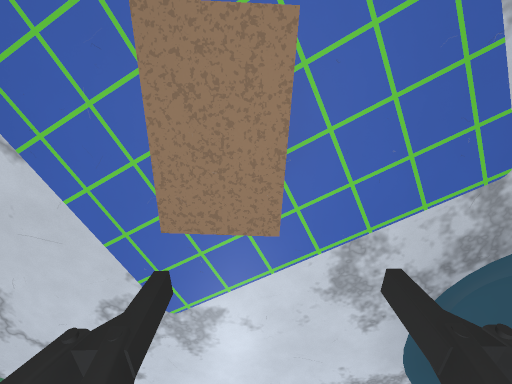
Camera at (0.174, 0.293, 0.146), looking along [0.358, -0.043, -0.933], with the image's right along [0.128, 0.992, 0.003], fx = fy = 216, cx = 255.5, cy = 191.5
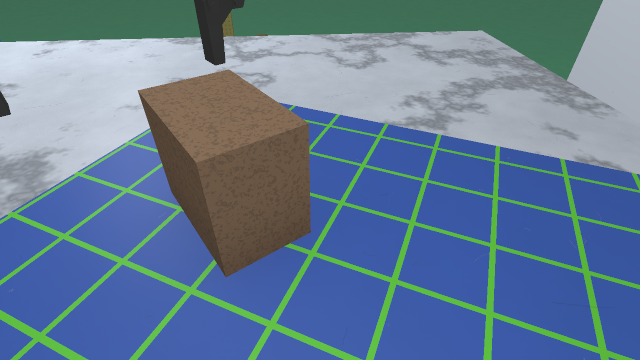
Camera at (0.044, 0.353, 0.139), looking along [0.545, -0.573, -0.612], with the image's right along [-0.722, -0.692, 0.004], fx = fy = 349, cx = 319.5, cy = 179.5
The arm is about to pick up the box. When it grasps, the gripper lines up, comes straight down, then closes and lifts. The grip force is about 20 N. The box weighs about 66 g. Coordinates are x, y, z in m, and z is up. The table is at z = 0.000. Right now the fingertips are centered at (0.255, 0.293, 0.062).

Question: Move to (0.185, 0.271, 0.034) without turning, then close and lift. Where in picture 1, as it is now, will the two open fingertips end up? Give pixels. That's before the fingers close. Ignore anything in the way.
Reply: (110, 139) and (319, 137)

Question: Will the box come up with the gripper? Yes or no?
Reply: Yes
